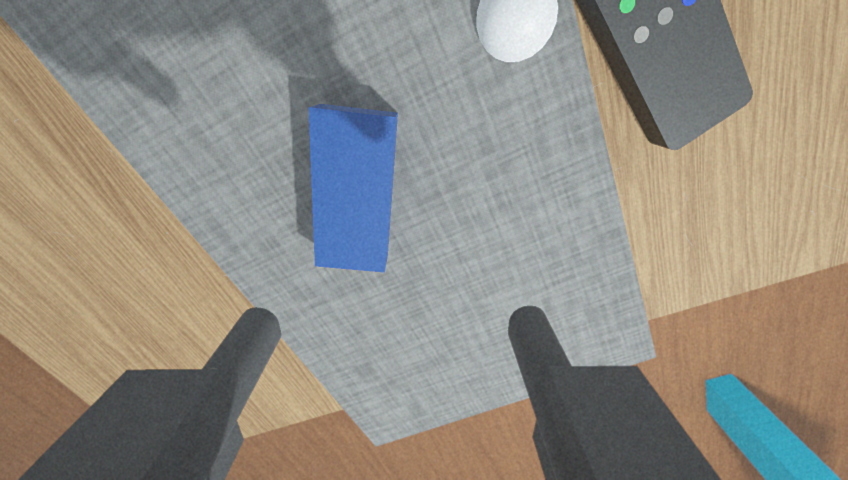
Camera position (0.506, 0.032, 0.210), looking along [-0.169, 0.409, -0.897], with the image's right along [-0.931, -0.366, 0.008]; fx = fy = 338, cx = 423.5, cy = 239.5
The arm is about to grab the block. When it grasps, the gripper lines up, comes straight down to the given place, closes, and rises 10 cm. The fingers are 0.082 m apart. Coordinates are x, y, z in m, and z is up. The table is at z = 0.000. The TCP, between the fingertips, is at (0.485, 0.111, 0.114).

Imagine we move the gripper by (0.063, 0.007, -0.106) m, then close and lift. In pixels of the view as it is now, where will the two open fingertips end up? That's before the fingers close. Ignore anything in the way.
(239, 191) and (372, 190)

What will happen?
A finger hits the block on the way in.

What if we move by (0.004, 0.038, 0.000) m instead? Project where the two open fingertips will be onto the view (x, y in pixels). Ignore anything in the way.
(253, 393) and (456, 391)

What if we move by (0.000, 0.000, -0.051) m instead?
(318, 257) and (484, 256)

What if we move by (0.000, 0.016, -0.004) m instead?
(275, 350) and (486, 348)

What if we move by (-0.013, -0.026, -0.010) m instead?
(339, 265) and (567, 264)
